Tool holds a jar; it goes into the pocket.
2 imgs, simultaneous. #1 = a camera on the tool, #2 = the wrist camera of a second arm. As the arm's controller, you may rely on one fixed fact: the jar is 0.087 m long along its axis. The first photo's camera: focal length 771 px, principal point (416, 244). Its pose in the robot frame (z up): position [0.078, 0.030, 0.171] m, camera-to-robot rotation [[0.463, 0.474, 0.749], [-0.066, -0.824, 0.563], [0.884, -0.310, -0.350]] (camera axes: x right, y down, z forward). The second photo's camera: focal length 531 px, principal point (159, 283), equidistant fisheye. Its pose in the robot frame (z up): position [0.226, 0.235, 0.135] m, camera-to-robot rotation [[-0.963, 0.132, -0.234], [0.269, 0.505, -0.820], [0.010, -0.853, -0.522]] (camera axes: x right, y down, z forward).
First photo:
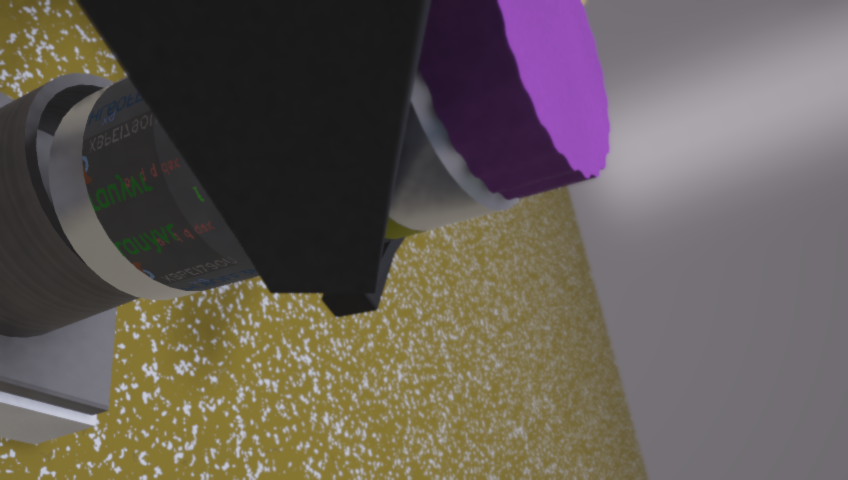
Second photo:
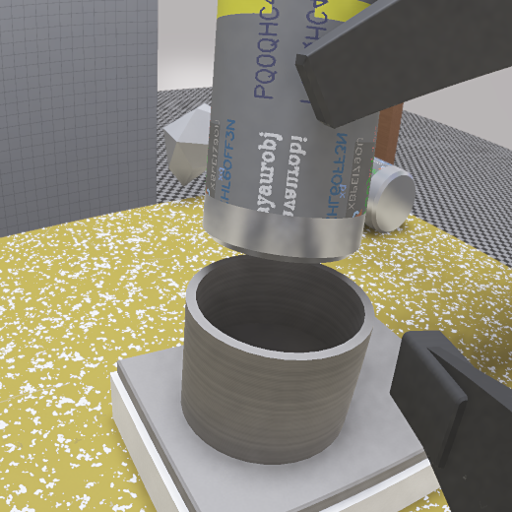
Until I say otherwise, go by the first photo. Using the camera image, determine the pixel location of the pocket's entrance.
(124, 181)
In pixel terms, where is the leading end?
(141, 196)
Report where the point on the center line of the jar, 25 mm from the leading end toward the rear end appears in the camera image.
(234, 161)
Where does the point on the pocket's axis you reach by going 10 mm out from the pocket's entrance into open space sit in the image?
(160, 165)
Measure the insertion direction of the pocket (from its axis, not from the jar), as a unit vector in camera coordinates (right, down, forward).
[-0.88, 0.31, 0.35]
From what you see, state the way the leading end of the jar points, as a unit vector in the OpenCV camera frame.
[-0.84, 0.22, 0.50]
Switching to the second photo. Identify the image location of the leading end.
(280, 239)
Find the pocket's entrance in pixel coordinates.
(281, 298)
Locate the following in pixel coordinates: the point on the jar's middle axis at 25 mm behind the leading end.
(291, 144)
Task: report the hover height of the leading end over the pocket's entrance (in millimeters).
10.8
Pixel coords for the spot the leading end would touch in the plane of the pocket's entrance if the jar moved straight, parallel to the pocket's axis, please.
(276, 274)
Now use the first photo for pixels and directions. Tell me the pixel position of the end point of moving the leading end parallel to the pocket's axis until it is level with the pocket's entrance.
(100, 214)
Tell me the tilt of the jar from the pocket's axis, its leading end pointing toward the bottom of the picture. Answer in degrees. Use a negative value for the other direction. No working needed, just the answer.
-2
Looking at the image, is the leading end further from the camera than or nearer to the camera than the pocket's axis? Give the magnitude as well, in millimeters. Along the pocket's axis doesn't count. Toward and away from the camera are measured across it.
11.2 mm nearer
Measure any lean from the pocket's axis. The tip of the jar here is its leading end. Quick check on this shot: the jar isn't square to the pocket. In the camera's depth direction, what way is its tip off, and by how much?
Away from the camera, 10°
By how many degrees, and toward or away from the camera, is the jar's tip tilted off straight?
10 degrees, away from the camera.
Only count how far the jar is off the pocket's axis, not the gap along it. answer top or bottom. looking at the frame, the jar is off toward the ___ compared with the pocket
bottom
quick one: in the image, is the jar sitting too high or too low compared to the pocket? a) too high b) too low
b
